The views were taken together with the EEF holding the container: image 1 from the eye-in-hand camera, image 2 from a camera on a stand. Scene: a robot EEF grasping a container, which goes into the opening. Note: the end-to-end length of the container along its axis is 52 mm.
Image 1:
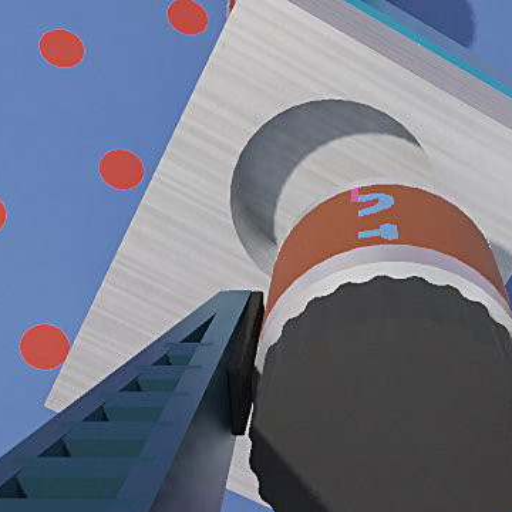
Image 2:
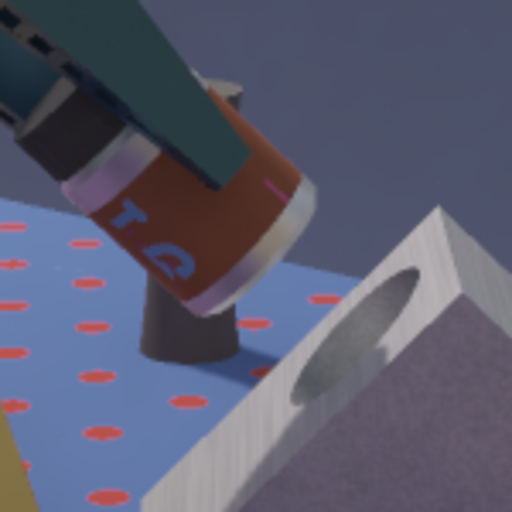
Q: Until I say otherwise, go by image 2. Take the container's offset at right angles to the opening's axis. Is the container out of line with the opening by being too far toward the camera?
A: Yes
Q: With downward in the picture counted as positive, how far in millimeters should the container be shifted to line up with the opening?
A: -1 mm
